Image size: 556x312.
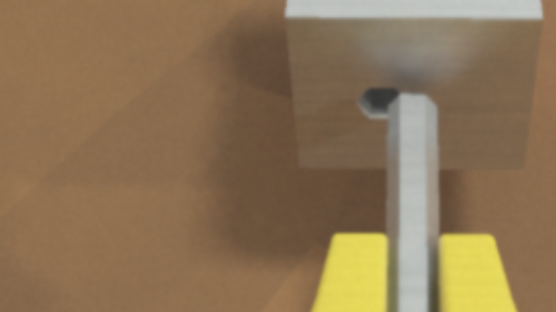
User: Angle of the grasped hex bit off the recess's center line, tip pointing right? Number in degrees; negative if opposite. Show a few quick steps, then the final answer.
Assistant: Tip at [412, 103]
20 mm back along its center line: [412, 245]
If it were straight, that would be at [412, 233]
The difference has a component of 0.2 px right
At about 8.14 px/mm, that's 0.2 / 8.14 = 0.0 mm
Its rear end leans asin(0.0 / 20) = 0° that way
=> 0
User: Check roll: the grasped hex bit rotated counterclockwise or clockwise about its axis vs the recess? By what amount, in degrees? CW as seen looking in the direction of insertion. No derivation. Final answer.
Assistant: 0 degrees
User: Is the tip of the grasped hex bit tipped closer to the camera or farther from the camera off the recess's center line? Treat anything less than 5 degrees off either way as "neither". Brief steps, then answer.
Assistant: Tip at [412, 103]
20 mm back along its center line: [412, 245]
If it were straight, that would be at [412, 233]
The difference has a component of 13.3 px farther from the camera
At about 4.61 px/mm, that's 13.3 / 4.61 = 2.9 mm
Its rear end leans asin(2.9 / 20) = 8° that way, so its tip points closer to the camera
=> closer
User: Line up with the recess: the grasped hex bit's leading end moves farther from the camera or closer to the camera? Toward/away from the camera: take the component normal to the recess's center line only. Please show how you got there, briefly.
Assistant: Tip at [412, 103], recess at [382, 102]
Gap along the axis ≈ 2.4 mm
Pushed straight in, it lands at [412, 90]
Its miss has a component of 13.1 px closer to the camera
Scale that way ≈ 4.67 px/mm
Offset = 13.1 / 4.67 = 2.8 mm
=> farther
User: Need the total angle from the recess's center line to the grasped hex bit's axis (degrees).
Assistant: 8
